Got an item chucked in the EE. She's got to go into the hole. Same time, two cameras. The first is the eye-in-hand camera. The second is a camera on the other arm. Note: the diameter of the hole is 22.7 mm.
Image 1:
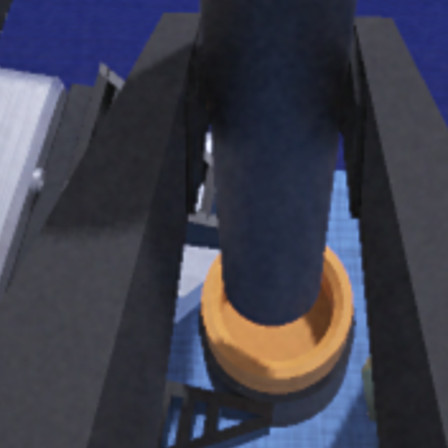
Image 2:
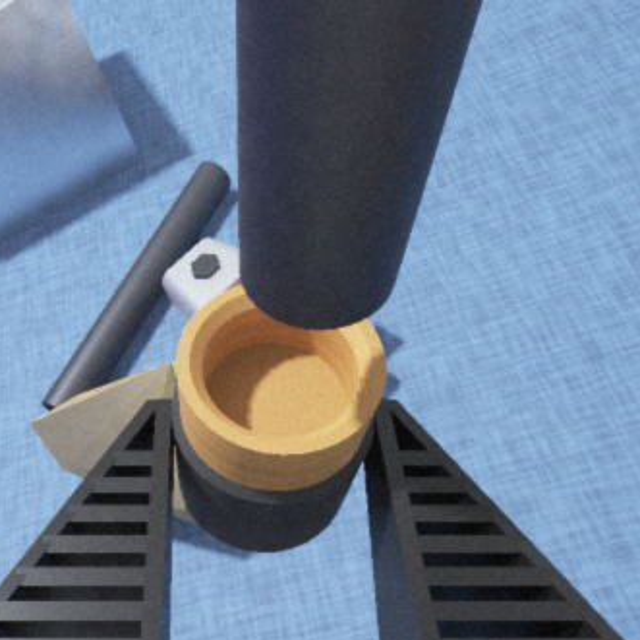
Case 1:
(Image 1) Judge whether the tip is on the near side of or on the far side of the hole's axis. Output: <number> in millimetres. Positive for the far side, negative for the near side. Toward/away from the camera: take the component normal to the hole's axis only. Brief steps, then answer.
Image 1: tip at [271, 277], hole at [277, 299]
Image 2: tip at [317, 266], hole at [281, 360]
Let g be the gap along the axis, d the offset away from image 1's camera, and s the offset to the right in image 1
s ≈ -1.1 mm
In image 1 it looks 3.8 mm out along the axis: 0.3 g + 0.96 d + 0.01 s = 3.8
In image 2 it looks 11.0 mm out along the axis: 0.58 g - 0.27 d + 0.77 s = 11.0
Solving: g = 19.4 mm, d = -2.1 mm
Final answer: -2.1
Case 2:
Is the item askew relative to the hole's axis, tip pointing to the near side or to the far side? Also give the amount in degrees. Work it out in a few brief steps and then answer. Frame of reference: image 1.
Tip at [271, 277]
50 mm back along its center line: [274, 144]
If it were straight, that would be at [271, 159]
The difference has a component of 15.2 px to the far side
At about 6.57 px/mm, that's 15.2 / 6.57 = 2.3 mm
Its back end leans asin(2.3 / 50) = 3° that way, so its tip points to the near side
Final answer: near side, 3°
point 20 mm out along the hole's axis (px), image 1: [277, 264]
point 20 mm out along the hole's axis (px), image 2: [298, 257]
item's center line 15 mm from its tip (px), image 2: [333, 150]
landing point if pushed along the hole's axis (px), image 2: [296, 364]
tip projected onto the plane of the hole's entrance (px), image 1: [271, 309]
